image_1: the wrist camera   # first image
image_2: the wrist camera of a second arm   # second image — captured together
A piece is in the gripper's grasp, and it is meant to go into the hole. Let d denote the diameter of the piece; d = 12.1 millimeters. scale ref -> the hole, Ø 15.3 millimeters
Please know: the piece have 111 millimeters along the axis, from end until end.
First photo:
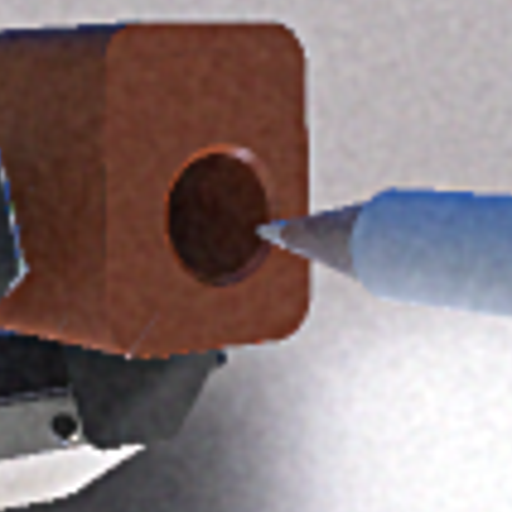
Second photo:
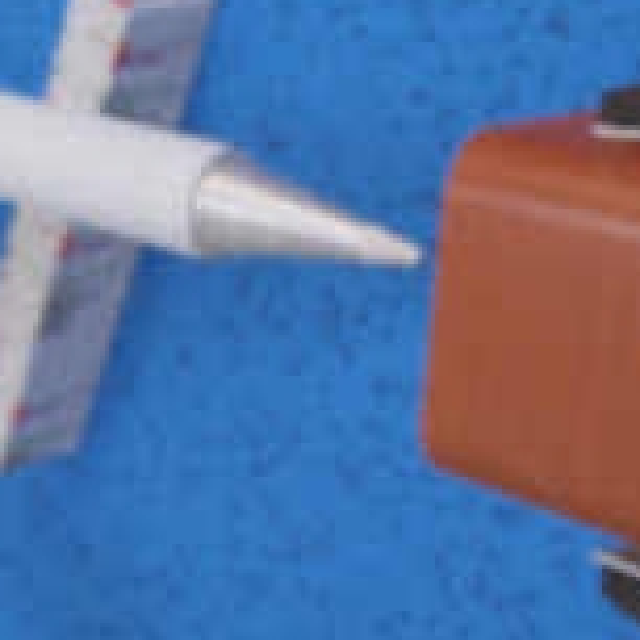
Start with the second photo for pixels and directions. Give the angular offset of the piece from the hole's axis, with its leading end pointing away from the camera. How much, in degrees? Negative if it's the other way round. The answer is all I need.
0

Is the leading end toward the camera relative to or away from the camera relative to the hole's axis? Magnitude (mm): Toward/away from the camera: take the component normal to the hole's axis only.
0.6 mm toward
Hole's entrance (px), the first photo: [223, 215]
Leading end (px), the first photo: [262, 231]
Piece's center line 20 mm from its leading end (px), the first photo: [373, 242]
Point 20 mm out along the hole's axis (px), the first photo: [324, 224]
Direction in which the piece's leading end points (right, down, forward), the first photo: [-0.57, 0.05, 0.82]
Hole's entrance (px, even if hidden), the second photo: [534, 263]
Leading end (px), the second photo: [421, 257]
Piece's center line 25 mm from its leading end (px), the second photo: [215, 201]
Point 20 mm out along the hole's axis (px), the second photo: [346, 215]
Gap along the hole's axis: 10.6 mm
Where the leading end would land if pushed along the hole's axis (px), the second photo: [525, 285]
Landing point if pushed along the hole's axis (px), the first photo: [211, 225]

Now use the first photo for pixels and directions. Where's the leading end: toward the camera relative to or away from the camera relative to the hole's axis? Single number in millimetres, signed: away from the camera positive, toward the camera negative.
-1.6

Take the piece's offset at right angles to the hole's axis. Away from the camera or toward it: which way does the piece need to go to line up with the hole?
away
